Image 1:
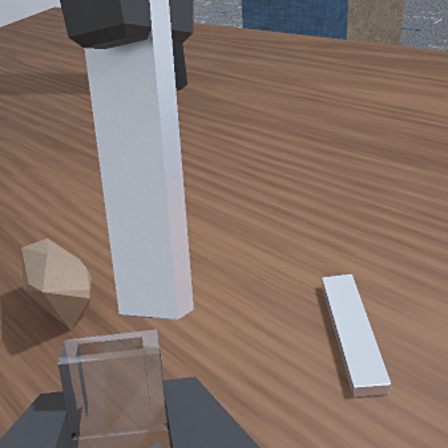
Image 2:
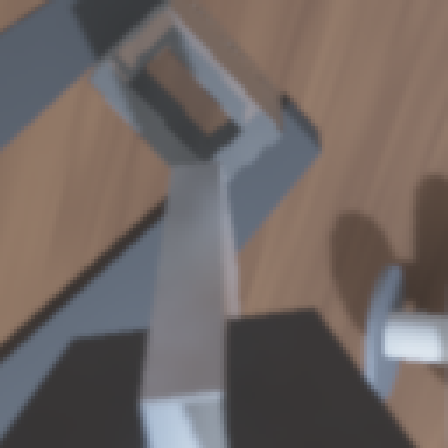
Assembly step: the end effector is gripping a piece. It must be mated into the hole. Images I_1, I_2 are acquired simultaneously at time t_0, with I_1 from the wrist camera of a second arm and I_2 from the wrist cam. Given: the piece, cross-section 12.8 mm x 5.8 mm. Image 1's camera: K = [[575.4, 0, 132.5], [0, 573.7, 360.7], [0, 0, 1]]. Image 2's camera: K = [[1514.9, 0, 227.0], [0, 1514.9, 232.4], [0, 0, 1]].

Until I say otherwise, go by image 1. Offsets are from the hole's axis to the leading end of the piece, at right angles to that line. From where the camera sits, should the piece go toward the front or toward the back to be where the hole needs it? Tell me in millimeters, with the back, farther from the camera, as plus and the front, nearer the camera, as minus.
+6 mm
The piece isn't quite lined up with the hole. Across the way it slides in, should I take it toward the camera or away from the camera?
away
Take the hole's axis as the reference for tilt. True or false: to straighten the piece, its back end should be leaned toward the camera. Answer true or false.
true
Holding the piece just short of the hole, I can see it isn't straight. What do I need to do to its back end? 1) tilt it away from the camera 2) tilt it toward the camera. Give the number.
2
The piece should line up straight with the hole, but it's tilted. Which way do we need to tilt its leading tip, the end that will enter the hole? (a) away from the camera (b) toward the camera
a
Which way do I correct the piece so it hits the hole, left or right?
left
